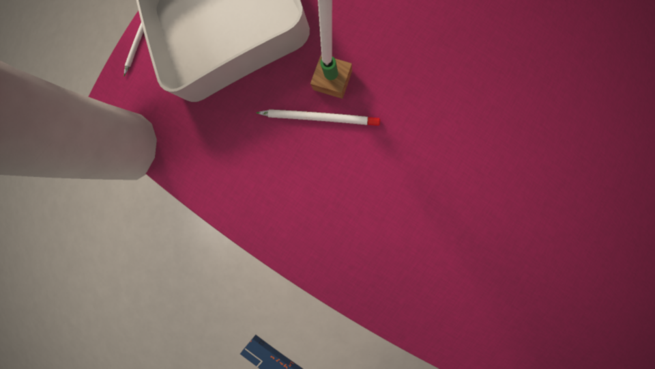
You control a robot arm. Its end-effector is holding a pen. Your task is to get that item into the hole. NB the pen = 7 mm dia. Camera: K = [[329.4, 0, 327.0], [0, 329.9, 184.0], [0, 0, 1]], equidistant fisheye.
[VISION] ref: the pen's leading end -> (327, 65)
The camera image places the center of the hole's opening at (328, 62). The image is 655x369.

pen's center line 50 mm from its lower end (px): (326, 36)
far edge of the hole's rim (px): (326, 57)
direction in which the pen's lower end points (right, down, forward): [0.01, 0.01, 1.00]
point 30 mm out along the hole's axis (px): (324, 47)
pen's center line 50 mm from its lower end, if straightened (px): (319, 37)
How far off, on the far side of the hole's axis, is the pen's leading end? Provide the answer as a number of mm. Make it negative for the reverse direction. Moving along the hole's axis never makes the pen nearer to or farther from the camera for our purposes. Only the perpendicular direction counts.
-4.7
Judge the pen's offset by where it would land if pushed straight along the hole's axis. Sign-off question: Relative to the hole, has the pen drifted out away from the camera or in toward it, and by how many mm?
In toward the camera, 4.7 mm
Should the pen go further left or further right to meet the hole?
right
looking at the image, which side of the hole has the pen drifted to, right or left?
left
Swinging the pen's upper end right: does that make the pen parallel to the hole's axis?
no
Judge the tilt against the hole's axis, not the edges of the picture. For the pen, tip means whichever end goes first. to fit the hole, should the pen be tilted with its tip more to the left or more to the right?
right
